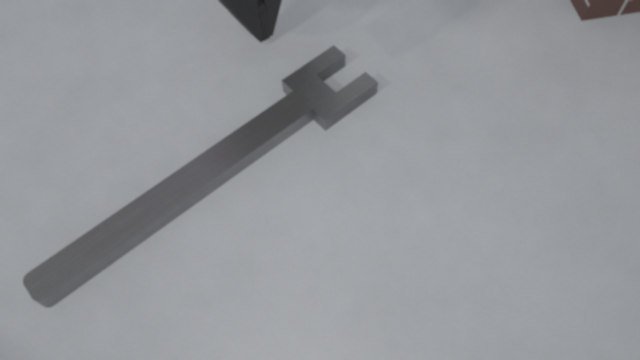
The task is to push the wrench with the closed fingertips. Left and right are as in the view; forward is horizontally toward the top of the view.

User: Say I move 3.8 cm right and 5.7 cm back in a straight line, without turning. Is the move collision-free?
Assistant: No
